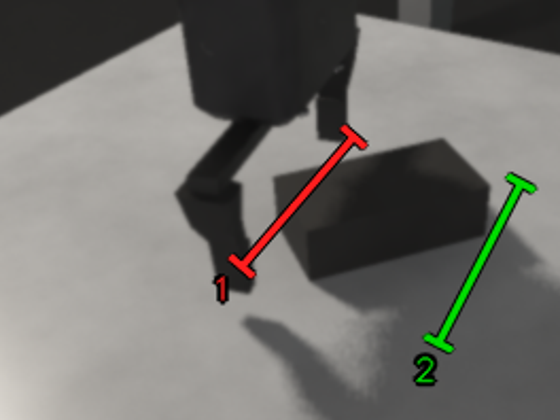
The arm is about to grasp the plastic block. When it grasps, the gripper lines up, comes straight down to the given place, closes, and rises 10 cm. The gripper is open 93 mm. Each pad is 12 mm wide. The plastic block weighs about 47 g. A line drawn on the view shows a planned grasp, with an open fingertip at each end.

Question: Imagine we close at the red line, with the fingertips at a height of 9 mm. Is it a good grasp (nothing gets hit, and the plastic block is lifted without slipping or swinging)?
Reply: No.
